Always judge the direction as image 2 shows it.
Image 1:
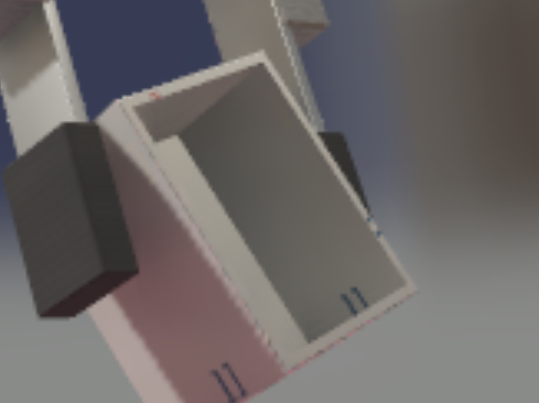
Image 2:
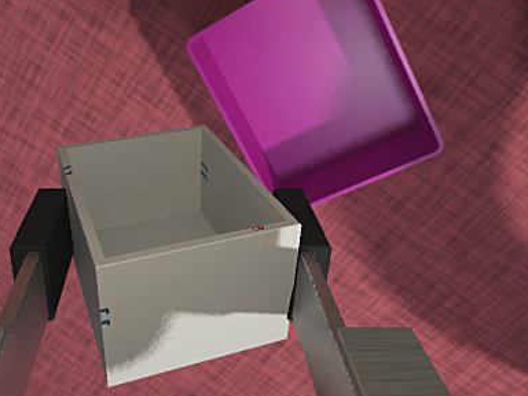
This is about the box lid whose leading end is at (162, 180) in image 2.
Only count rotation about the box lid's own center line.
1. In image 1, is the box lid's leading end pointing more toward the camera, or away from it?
Toward
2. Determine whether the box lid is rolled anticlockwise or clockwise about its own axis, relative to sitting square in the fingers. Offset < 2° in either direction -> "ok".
Anticlockwise
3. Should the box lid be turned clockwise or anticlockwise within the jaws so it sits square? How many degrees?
Clockwise, 18°
